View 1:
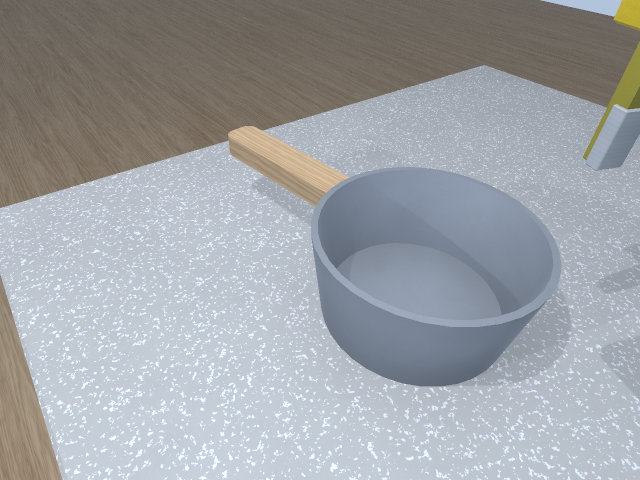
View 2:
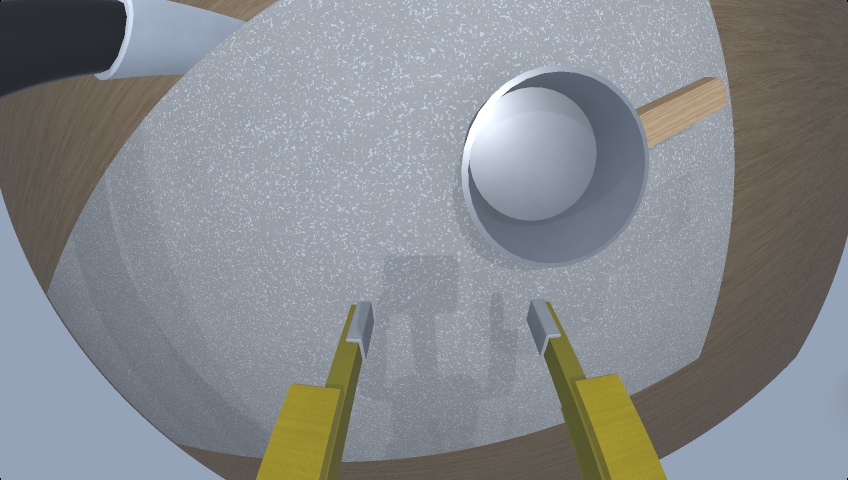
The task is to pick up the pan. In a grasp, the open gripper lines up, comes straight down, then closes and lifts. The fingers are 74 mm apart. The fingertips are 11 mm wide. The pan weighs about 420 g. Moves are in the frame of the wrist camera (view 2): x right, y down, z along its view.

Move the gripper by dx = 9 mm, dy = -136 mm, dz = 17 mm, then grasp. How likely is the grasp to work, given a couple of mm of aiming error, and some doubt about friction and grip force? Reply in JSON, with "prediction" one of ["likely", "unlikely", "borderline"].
{"prediction": "unlikely"}

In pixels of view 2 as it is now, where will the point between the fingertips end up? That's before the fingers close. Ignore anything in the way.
(462, 64)
